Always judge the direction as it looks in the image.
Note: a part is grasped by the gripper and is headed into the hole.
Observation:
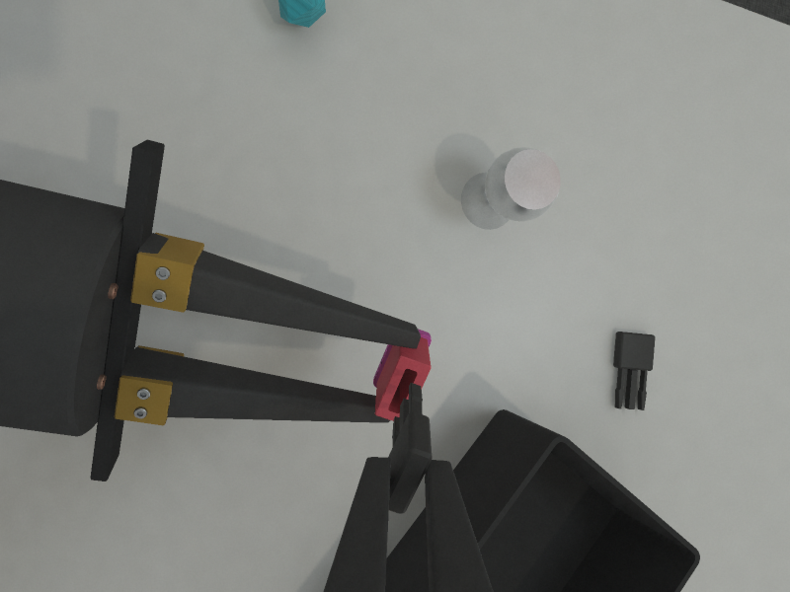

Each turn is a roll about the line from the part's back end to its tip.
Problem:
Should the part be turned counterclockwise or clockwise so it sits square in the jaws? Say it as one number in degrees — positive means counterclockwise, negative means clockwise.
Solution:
19.1
